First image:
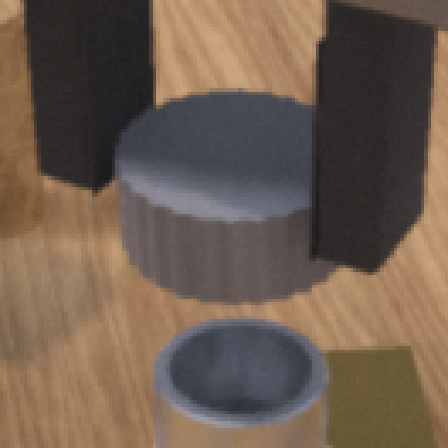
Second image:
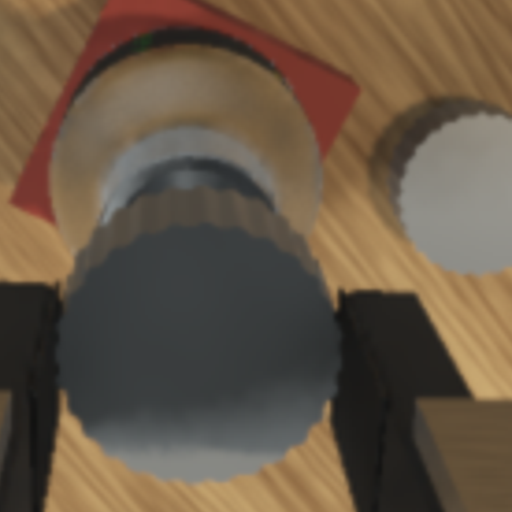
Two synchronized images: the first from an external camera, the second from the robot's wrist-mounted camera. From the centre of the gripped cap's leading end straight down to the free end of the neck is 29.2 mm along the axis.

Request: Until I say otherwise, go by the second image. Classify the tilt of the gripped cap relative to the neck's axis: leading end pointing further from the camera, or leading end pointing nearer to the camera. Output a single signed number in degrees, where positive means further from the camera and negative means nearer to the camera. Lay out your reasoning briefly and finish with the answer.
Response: If it were straight, the gripped cap would be seen about 21° from end-on
It's seen about 23° from end-on
Its rear end leans 23 - 21 = 2° further from the camera, so its leading end points nearer to the camera
Final answer: -2

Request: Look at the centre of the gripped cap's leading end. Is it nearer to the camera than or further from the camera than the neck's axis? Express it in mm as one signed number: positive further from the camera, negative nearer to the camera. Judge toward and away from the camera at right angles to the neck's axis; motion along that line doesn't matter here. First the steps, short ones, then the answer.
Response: The second image: leading end at (195, 312), neck at (190, 245)
The first image: leading end at (237, 234), neck at (241, 367)
Let g be the gap along the axis, d the offset away from the second image's camera, and s the offset to the right in the second image
s ≈ -0.1 mm
In the second image it looks 9.8 mm out along the axis: 0.3 g + 0.95 d = 9.8
In the first image it looks 22.3 mm out along the axis: 0.78 g - 0.58 d - 0.23 s = 22.3
Solving: g = 29.3 mm, d = 1.1 mm
Final answer: 1.1
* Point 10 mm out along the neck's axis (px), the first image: (240, 323)
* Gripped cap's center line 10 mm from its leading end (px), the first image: (236, 185)
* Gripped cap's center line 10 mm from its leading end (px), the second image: (197, 340)
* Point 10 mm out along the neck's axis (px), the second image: (192, 264)
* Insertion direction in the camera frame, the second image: [-0.07, -0.21, 0.97]
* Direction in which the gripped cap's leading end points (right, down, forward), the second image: [-0.07, -0.25, 0.97]
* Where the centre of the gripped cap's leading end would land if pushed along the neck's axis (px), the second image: (190, 250)
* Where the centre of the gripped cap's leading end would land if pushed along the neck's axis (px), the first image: (238, 370)

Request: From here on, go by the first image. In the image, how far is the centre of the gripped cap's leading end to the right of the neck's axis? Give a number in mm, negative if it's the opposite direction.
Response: -0.4

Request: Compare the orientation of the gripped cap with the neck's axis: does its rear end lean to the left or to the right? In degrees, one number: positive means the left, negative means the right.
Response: 1
